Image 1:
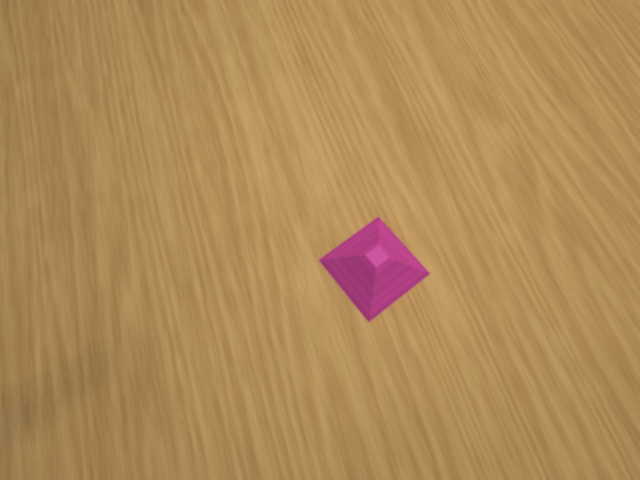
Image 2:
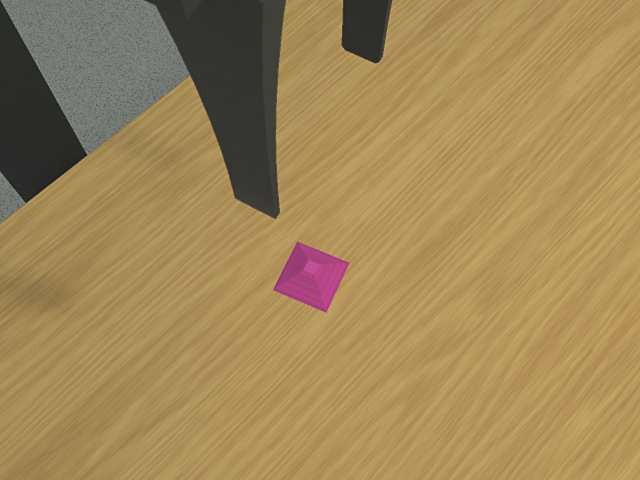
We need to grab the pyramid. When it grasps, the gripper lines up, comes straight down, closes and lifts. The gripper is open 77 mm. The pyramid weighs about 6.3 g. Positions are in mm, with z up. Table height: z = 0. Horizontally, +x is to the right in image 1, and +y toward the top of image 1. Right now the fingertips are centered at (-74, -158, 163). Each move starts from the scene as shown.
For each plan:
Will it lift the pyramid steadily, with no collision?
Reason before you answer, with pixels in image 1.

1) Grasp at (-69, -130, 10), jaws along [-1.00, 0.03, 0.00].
Open fingertips: (308, 198) and (483, 201)
Their height above the table: 10 mm
Way in: clear.
Between the pads: nothing. They close 7 mm short of it.
Answer: No

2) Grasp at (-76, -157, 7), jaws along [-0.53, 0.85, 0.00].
Open fingertips: (332, 191) and (437, 338)
Their height above the table: 7 mm
Way in: clear.
The fingers overlap it by 7 mm from their tips.
They meet a corner or a slope.
That's too steep for friction to hold.
Answer: No
